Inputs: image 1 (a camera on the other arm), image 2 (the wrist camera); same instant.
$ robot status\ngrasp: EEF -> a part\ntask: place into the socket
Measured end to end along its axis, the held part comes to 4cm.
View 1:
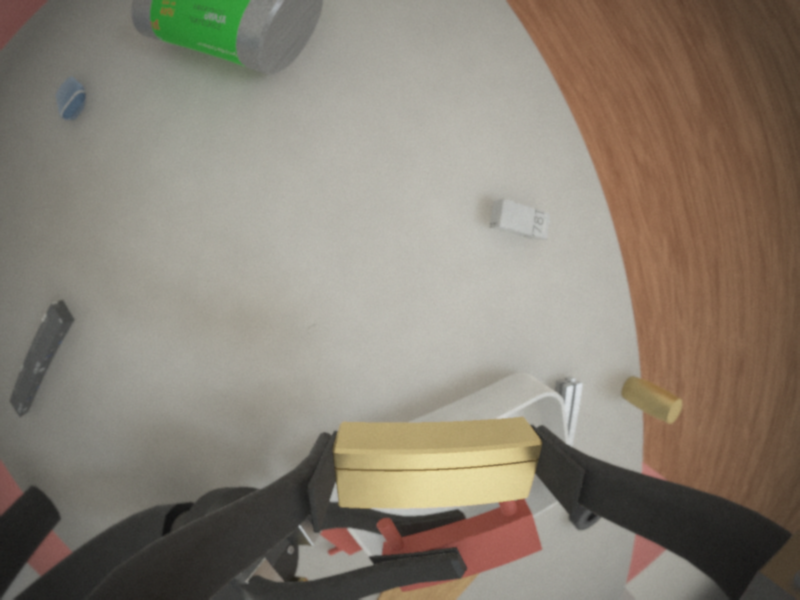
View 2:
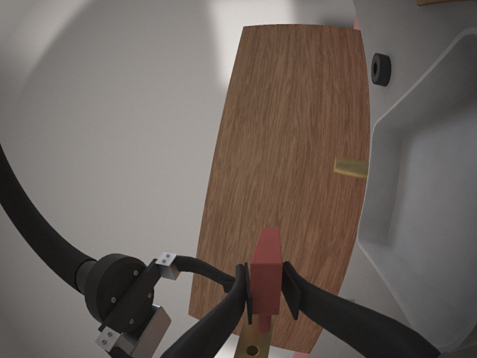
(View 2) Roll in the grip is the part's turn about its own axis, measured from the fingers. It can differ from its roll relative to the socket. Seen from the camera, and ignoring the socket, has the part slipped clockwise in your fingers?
Yes

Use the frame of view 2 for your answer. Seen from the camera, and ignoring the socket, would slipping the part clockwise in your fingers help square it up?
No

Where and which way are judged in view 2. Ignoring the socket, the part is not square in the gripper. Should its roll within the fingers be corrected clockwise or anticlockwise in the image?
Anticlockwise

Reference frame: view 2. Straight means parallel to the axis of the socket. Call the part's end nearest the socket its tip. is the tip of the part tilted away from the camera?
no

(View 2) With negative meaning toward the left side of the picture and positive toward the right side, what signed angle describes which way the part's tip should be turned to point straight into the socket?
-10°

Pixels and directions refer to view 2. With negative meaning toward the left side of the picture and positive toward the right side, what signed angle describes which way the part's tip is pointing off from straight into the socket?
+10°

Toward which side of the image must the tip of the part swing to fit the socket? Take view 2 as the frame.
Left

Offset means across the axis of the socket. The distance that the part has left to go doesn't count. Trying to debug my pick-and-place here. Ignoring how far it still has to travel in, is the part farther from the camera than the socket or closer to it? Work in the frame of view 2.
Farther

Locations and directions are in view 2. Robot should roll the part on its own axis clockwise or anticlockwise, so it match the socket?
clockwise

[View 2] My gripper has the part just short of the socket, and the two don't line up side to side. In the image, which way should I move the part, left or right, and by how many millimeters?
Left, 2 mm
